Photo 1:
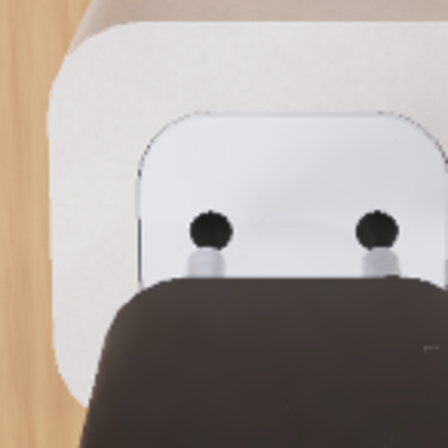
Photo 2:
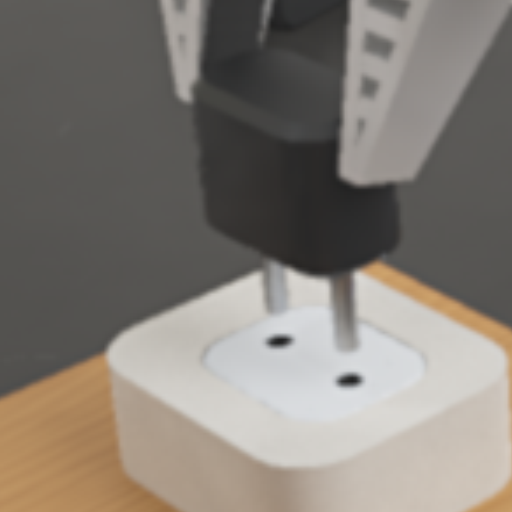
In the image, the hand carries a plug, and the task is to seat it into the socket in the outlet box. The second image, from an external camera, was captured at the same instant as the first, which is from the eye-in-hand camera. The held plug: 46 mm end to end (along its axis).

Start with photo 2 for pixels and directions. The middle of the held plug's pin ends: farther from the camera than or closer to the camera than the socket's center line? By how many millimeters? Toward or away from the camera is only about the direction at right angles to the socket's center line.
0 mm

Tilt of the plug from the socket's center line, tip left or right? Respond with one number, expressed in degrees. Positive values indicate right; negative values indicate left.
0

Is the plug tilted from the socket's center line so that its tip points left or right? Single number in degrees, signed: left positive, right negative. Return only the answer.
0
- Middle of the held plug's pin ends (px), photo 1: x=293, y=263
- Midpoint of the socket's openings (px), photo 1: x=294, y=231
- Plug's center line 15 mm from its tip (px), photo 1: x=293, y=349
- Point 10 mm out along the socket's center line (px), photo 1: x=294, y=282
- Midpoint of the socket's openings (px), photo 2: x=314, y=360
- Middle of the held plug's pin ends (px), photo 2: x=312, y=329
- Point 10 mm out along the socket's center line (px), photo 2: x=309, y=309
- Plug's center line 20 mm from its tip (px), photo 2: x=302, y=224
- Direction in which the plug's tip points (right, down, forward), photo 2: [0.01, 0.90, 0.44]
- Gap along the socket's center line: 6 mm
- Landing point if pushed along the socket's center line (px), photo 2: x=315, y=360
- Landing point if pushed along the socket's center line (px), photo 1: x=293, y=232
